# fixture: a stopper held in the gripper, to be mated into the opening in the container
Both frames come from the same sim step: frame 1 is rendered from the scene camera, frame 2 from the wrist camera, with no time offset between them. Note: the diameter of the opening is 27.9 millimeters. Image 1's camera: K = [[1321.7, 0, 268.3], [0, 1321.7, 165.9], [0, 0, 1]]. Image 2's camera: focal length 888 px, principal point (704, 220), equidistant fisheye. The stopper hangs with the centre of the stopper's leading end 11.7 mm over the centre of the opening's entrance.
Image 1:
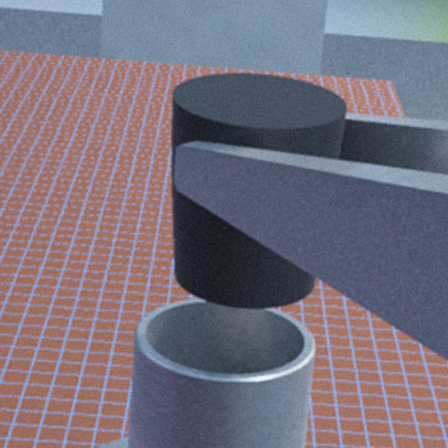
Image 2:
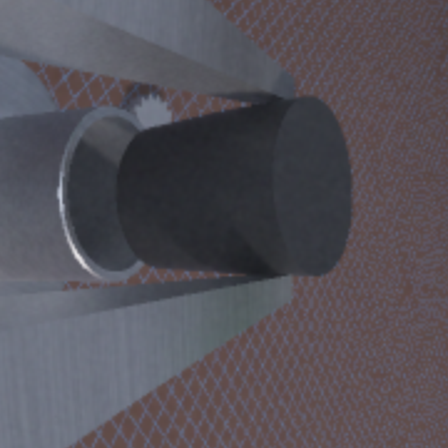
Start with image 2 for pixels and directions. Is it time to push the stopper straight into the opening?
Not yet. Shift the stopper 1.1 mm up in the image and 2.3 mm away from the camera. Then guide it straight in.

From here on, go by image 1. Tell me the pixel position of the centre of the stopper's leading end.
(244, 276)

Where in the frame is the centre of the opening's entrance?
(225, 335)

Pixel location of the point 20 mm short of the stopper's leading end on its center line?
(254, 167)

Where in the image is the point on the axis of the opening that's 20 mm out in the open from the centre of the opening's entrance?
(234, 229)

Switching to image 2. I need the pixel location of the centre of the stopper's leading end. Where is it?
(158, 197)

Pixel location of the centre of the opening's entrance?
(116, 193)

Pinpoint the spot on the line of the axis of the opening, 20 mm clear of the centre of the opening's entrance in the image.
(203, 189)

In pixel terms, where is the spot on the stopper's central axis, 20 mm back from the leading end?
(253, 190)

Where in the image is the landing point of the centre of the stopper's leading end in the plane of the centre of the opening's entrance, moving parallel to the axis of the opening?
(108, 200)

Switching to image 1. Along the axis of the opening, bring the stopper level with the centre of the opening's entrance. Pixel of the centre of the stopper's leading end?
(239, 337)
